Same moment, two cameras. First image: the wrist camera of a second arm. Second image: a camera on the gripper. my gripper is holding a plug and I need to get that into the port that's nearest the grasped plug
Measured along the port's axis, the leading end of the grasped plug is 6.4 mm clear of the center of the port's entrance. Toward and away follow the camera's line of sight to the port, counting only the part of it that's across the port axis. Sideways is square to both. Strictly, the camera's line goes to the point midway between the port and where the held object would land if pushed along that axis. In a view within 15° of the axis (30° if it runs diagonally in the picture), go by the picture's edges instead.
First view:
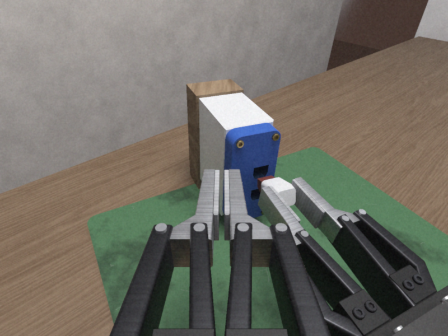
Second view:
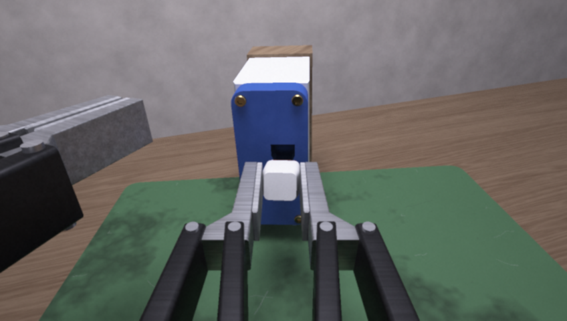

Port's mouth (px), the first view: x=260, y=172
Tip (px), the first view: x=264, y=183
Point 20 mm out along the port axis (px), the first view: x=273, y=187
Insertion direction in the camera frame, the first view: [-0.39, -0.55, 0.74]
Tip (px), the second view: x=283, y=170
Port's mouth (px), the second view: x=282, y=153
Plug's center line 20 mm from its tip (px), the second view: x=281, y=180
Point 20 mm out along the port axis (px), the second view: x=280, y=172
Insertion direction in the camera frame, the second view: [0.07, -0.49, 0.87]
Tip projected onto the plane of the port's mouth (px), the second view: x=284, y=164
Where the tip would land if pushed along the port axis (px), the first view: x=260, y=178

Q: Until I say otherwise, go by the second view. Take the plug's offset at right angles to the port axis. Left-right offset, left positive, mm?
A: -1.7 mm

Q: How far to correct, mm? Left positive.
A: 1.7 mm

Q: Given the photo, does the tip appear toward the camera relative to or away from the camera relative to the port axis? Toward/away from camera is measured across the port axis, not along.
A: Away

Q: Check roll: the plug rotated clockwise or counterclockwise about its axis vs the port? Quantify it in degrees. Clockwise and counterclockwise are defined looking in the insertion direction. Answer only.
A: Clockwise, 2 degrees

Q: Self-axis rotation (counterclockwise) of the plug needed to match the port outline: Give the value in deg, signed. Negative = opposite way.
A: 2

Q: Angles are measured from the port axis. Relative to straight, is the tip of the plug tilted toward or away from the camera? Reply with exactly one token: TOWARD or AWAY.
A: AWAY
